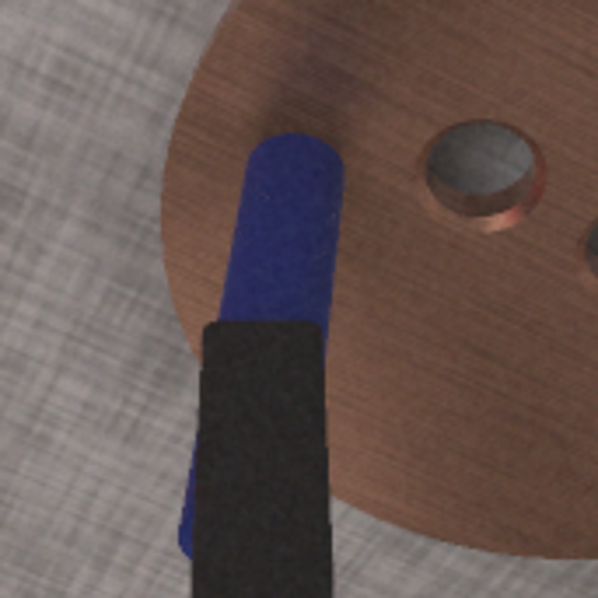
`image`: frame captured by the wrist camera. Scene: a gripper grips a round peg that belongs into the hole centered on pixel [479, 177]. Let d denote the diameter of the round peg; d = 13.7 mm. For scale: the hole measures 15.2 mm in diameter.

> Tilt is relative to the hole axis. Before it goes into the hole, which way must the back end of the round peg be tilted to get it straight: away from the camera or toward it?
The back end must be tilted 8° toward the camera.
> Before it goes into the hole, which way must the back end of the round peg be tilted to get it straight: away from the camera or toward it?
The back end must be tilted 8° toward the camera.
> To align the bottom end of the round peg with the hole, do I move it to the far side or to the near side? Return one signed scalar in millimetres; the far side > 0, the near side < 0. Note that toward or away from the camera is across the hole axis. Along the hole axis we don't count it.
1.1
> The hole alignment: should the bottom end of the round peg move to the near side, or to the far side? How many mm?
far side, 1.1 mm
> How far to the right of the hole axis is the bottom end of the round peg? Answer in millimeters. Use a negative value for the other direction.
-25.3
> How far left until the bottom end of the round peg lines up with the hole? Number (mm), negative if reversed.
-25.3
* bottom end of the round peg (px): (295, 172)
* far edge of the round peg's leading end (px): (294, 210)
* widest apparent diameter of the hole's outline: 111 px
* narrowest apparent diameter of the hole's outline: 93 px
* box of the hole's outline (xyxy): [425, 129, 535, 223]
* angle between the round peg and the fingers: 7°
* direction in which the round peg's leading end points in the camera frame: [0.11, -0.73, 0.68]
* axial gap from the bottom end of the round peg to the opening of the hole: 4.5 mm
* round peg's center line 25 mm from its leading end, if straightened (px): (274, 279)
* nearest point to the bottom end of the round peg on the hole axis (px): (480, 194)
